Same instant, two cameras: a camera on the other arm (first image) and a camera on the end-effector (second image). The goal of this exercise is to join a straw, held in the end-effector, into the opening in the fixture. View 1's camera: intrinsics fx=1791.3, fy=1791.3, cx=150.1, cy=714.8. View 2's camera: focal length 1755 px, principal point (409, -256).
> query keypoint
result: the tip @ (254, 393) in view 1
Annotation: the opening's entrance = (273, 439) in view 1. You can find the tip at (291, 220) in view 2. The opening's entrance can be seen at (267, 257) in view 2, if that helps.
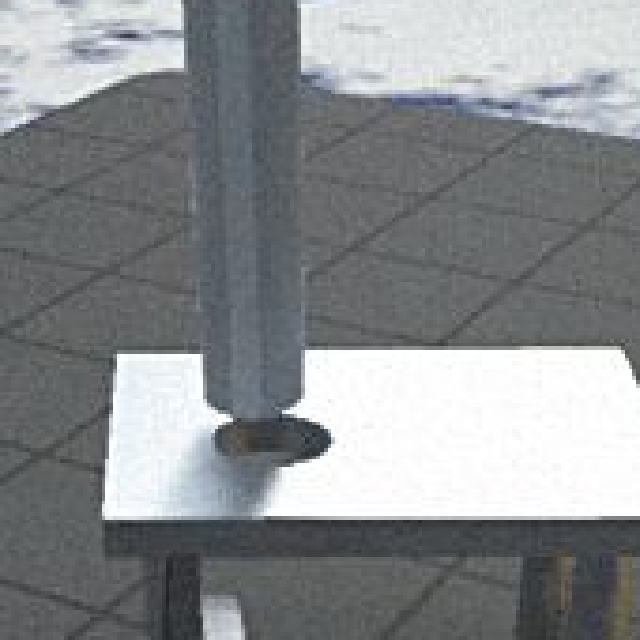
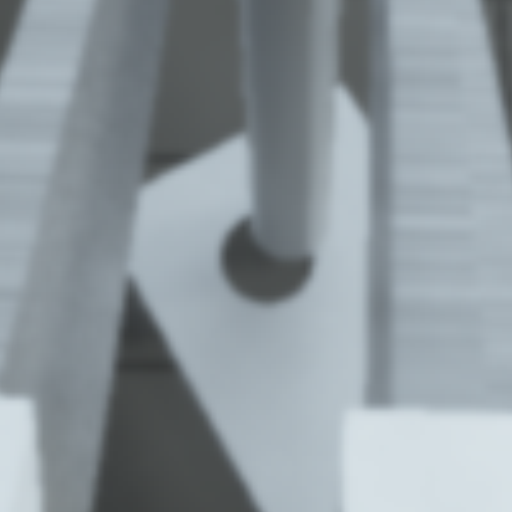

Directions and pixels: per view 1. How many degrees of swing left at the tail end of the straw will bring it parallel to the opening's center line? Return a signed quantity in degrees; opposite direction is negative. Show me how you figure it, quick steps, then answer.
Tip at (254, 393)
30 mm back along its center line: (242, 53)
If it were straight, that would be at (260, 43)
The difference has a component of 17.4 px left
At about 12.72 px/mm, that's 17.4 / 12.72 = 1.4 mm
Its tail end leans asin(1.4 / 30) = 3° that way, so its tip points right
=> -3

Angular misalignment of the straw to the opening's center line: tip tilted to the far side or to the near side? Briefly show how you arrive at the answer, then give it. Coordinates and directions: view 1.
If it were straight, the straw would be seen about 66° from end-on
It's seen about 61° from end-on
Its tail end leans 66 - 61 = 5° to the near side, so its tip points to the far side
=> Far side

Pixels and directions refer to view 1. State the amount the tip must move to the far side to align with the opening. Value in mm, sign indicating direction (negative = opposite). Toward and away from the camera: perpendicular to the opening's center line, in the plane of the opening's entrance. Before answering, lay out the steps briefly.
View 1: tip at (254, 393), opening at (273, 439)
View 2: tip at (291, 220), opening at (267, 257)
Let g be the gap along the axis, d the offset away from view 1's camera, and s the offset to the right in view 1
s ≈ -1.7 mm
In view 1 it looks 4.0 mm out along the axis: 0.9 g + 0.44 d = 4.0
In view 2 it looks 1.7 mm across the axis (right is positive): 0.76 d + 0.65 s = 1.7
Solving: g = 2.6 mm, d = 3.7 mm
=> -3.7

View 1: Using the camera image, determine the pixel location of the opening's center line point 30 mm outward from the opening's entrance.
(281, 90)

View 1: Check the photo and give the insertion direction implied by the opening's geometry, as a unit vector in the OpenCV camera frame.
[0.02, 0.82, 0.57]

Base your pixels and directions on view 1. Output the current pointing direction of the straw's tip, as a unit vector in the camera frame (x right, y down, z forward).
[0.07, 0.77, 0.64]

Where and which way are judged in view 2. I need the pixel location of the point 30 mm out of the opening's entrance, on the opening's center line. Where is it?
(292, 146)

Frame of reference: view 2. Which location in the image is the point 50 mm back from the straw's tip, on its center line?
(289, 10)

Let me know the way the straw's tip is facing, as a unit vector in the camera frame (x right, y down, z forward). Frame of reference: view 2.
[-0.05, 0.60, 0.80]

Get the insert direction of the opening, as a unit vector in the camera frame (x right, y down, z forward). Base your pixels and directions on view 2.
[-0.15, 0.60, 0.79]

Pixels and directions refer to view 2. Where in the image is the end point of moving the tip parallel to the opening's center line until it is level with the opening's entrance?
(288, 229)

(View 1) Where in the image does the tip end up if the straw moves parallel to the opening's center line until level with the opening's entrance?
(254, 420)
